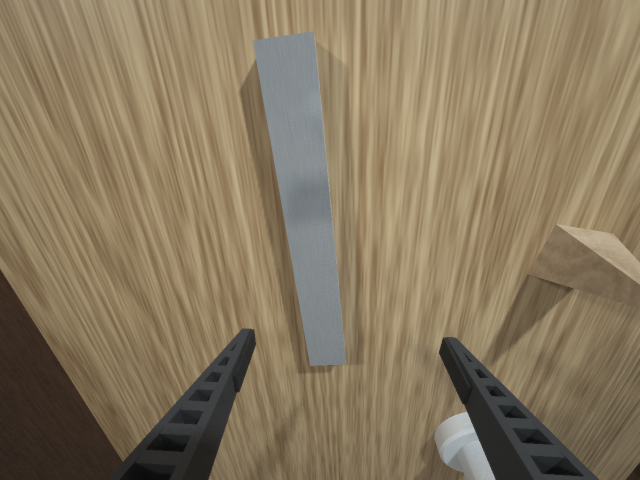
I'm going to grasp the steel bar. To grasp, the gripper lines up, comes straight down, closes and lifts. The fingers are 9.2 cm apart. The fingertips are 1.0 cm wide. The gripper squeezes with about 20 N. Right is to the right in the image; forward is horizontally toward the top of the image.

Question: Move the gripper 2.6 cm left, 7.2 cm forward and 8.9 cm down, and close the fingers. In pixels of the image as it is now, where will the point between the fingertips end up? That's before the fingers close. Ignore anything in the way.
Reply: (307, 165)

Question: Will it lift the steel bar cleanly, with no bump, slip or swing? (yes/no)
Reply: no

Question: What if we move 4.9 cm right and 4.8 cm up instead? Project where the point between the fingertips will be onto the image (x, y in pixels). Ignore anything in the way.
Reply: (507, 460)

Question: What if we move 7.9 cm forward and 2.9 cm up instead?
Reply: (364, 203)

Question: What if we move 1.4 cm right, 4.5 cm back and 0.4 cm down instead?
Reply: (367, 394)

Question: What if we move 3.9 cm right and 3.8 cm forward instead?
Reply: (439, 277)
